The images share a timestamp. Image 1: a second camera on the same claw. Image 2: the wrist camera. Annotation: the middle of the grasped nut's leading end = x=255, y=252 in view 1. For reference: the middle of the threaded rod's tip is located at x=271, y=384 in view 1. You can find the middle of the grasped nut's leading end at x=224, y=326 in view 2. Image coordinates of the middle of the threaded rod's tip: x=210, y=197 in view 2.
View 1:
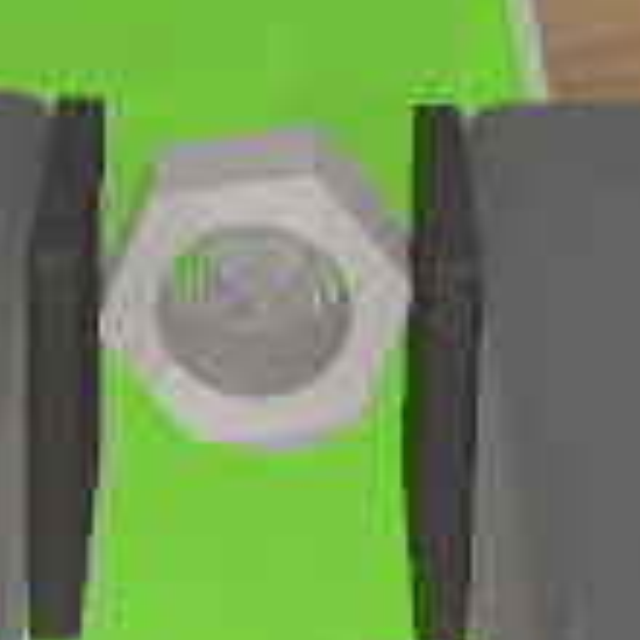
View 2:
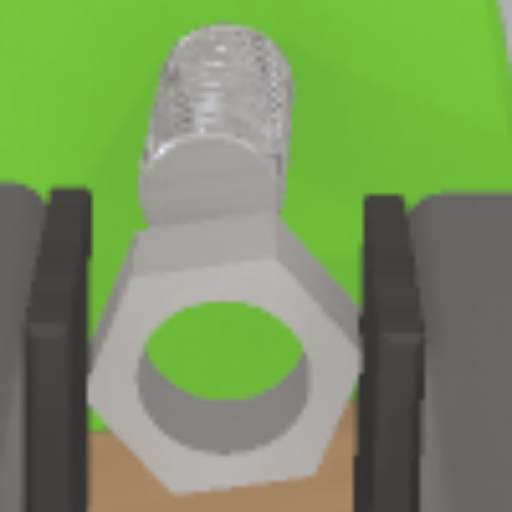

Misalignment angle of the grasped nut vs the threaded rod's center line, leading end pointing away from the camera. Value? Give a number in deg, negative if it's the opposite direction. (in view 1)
-5

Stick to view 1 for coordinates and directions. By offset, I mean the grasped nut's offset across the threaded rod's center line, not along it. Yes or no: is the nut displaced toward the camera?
Yes
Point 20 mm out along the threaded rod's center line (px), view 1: x=293, y=542
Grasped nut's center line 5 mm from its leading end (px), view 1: x=254, y=295
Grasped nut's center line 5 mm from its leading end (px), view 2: x=223, y=364
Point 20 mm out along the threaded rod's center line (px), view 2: x=183, y=387
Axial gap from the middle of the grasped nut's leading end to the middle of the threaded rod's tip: 1 mm
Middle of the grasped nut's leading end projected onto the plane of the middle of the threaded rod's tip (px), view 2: x=226, y=315
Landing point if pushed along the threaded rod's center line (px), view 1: x=254, y=244
